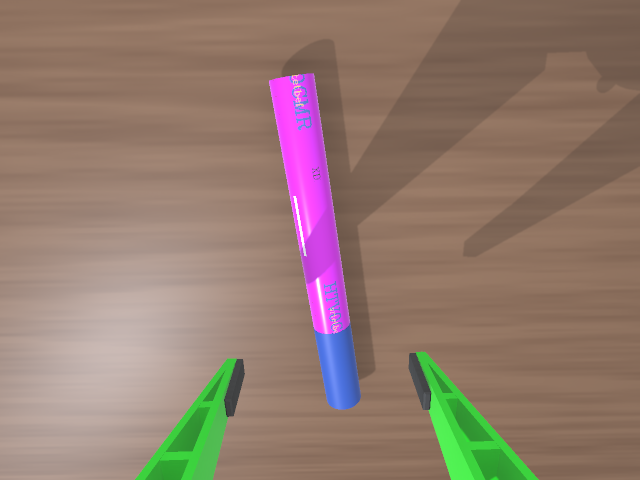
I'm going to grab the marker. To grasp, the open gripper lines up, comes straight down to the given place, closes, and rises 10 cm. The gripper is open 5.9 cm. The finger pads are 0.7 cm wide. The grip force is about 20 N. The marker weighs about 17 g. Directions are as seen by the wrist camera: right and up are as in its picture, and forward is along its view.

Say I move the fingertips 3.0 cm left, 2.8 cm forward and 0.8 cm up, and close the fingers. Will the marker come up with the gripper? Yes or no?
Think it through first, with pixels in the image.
Open fingertips: (188, 325) and (324, 320)
Their height above the table: 0.9 cm
Way in: a finger hits the marker at (332, 335).
Answer: No

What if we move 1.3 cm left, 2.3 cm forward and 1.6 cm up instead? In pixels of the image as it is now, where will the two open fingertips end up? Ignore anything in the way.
(224, 310) and (365, 304)

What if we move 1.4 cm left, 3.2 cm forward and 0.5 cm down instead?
(226, 353) and (359, 348)

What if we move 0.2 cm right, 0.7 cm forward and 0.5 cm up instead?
(252, 347) and (408, 342)

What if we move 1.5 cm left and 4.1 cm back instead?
(155, 418) and (388, 410)

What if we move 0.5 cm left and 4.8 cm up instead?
(231, 233) and (395, 227)

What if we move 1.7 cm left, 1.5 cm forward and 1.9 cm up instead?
(209, 306) and (357, 300)
